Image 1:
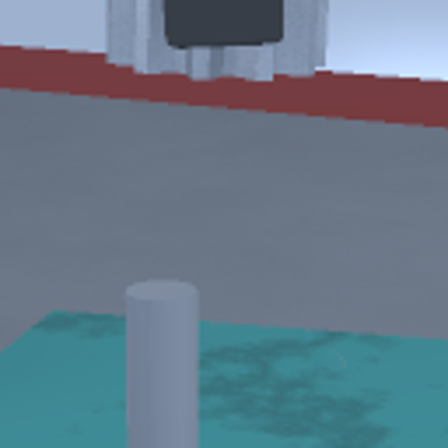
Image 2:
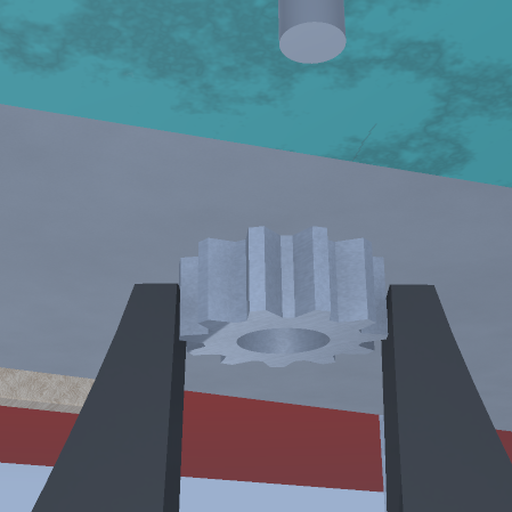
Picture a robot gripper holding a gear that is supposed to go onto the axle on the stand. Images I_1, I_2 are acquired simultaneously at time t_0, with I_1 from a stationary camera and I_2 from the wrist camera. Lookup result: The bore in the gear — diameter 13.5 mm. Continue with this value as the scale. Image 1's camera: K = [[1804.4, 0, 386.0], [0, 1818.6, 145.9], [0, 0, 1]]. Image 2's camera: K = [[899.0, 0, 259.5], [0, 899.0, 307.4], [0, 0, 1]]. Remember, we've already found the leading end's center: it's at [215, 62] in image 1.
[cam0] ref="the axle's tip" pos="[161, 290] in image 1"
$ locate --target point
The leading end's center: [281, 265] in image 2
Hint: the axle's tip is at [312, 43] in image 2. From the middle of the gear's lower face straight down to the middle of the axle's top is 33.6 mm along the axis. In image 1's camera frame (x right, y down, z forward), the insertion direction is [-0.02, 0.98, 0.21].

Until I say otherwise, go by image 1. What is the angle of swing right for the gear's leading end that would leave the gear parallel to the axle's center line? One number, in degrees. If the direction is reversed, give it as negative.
2
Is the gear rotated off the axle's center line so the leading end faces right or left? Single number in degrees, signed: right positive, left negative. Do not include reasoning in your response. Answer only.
-2
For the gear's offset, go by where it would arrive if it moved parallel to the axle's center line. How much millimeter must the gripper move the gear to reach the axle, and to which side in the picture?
7.8 mm to the left
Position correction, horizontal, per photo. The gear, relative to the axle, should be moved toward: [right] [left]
Left
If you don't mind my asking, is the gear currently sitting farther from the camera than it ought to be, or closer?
closer
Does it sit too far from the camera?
No.
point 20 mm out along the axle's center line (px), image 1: [159, 152]
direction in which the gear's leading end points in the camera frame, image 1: [-0.06, 0.98, 0.20]
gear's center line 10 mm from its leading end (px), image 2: [282, 330]
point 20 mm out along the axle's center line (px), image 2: [317, 158]
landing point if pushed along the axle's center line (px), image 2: [276, 73]
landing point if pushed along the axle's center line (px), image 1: [216, 299]
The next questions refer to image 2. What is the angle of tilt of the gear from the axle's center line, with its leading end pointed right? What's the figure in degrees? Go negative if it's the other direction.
0
